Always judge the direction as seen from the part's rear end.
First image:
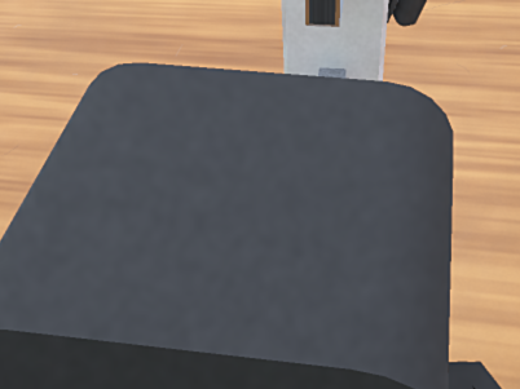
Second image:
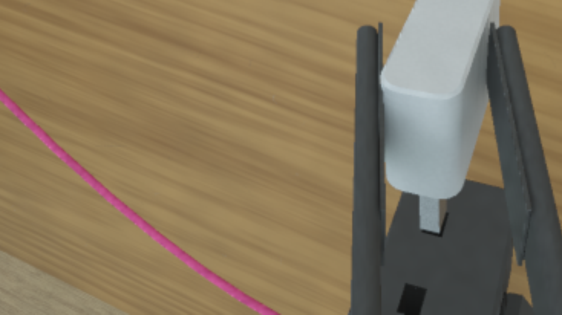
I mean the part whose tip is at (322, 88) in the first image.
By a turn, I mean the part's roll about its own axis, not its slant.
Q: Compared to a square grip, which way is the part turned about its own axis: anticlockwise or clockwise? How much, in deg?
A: Clockwise, 19°
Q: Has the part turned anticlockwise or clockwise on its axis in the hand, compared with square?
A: Clockwise
